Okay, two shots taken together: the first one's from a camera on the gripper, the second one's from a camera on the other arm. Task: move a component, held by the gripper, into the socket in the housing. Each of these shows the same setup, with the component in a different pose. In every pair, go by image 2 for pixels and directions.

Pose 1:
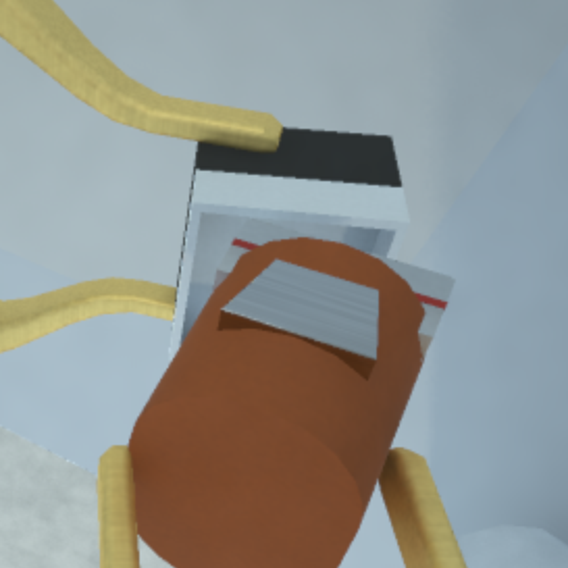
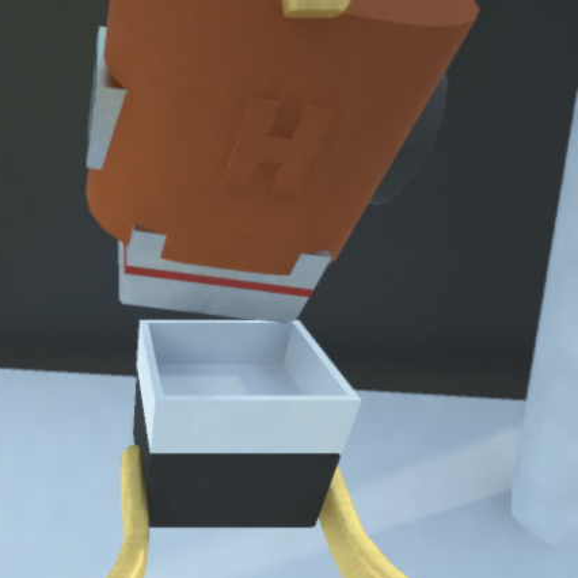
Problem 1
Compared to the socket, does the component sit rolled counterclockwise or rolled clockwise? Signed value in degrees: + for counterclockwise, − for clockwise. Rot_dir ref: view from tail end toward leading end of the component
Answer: 0
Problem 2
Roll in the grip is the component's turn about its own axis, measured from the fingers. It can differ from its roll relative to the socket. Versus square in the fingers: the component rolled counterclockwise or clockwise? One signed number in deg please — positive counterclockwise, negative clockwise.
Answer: +3
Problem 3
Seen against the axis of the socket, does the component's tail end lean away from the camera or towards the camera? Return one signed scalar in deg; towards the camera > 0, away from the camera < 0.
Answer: +17
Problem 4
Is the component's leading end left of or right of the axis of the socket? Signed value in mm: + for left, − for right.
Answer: +7.6
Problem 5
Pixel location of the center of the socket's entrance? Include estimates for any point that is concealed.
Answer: (236, 355)
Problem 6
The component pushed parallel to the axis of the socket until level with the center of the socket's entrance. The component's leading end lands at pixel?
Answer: (188, 343)
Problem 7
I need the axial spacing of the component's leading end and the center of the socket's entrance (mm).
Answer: 12.6

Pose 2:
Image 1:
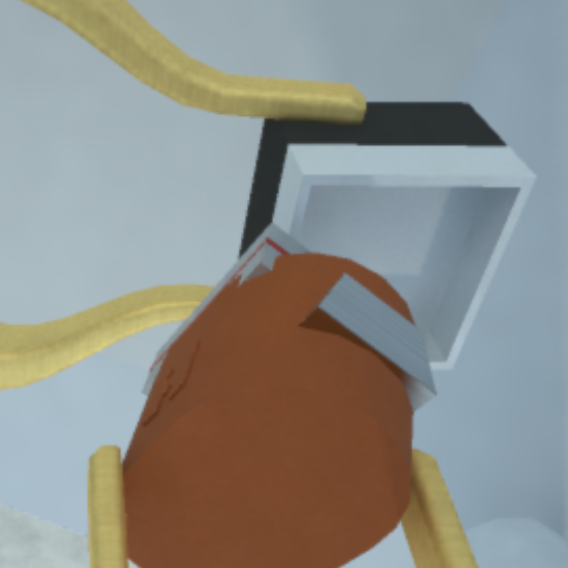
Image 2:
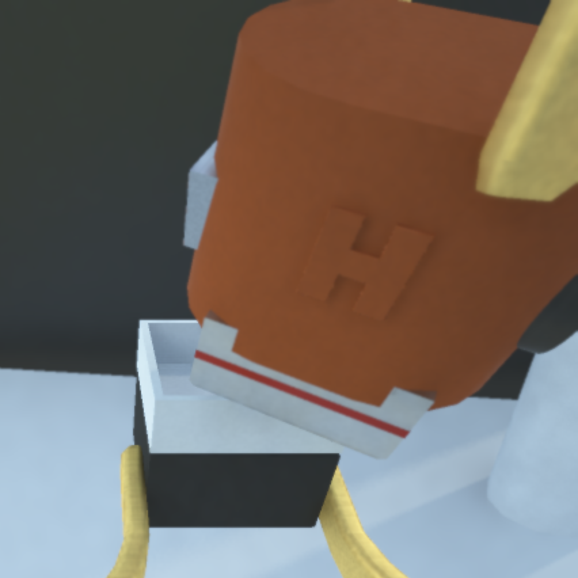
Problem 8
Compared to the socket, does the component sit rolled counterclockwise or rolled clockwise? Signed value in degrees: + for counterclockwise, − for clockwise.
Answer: -29
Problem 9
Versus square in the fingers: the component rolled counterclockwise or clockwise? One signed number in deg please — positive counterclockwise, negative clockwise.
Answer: -29
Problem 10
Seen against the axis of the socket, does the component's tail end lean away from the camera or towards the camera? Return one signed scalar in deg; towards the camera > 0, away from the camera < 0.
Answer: +16
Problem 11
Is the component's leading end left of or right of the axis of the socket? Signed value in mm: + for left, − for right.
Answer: -9.8
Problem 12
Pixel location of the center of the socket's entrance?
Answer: (236, 355)
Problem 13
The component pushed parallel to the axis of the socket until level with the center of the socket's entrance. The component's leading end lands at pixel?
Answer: (299, 396)
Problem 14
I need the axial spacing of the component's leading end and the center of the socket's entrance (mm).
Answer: 5.0
